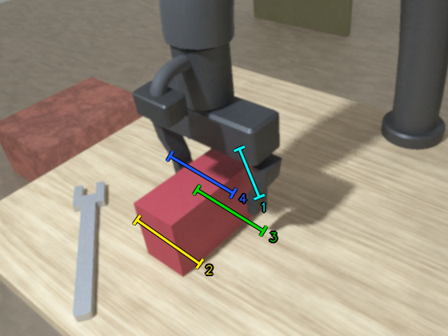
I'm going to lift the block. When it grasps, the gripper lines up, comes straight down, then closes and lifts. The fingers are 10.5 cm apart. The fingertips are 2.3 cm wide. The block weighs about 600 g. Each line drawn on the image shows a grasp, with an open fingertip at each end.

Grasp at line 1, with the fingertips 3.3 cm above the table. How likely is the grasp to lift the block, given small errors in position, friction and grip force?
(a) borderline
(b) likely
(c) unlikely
c
